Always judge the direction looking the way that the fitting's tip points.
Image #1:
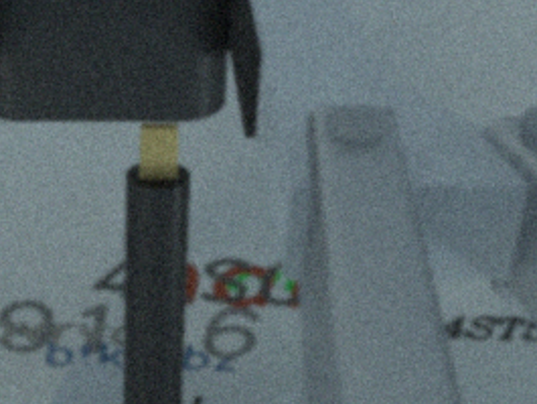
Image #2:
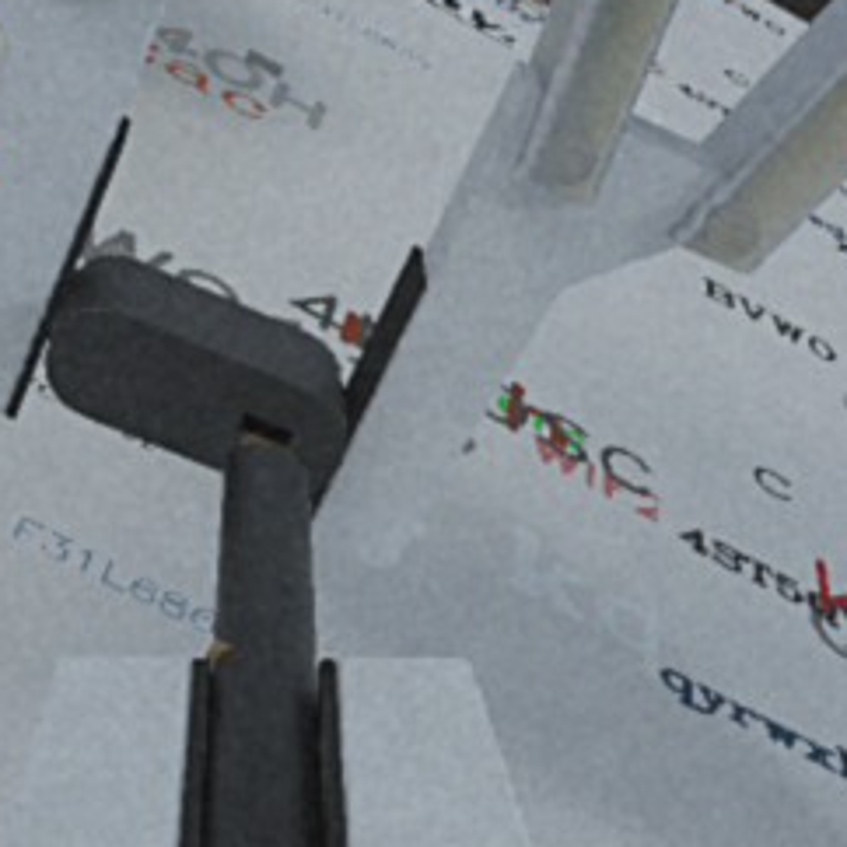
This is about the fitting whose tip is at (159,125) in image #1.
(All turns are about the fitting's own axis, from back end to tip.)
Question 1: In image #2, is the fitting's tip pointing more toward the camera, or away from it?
away

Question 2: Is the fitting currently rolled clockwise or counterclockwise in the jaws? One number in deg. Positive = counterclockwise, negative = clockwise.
-23
